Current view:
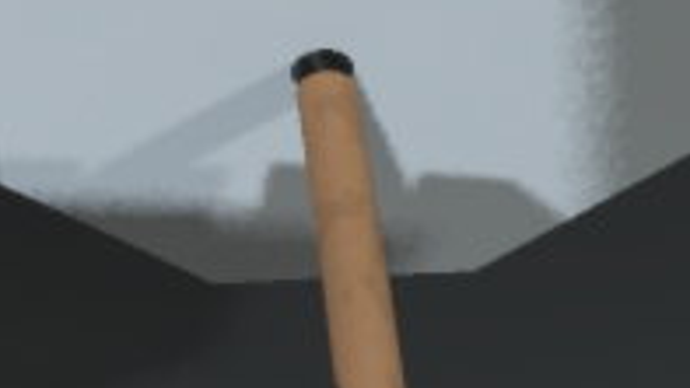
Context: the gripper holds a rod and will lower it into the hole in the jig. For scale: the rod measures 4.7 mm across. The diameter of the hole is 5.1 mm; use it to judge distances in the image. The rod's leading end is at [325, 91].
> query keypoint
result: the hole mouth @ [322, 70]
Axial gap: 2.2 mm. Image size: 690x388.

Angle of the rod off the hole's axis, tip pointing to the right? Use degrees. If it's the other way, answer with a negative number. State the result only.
0
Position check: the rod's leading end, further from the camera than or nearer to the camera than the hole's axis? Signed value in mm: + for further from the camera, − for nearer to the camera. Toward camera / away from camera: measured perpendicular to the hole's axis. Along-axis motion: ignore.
0.0
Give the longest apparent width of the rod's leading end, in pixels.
60
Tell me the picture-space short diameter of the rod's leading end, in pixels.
39
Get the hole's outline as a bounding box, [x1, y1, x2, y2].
[290, 49, 354, 91]
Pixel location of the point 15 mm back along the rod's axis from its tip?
[350, 246]
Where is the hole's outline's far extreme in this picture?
[325, 90]
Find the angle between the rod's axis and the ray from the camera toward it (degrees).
50
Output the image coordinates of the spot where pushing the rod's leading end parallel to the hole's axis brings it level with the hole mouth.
[322, 70]
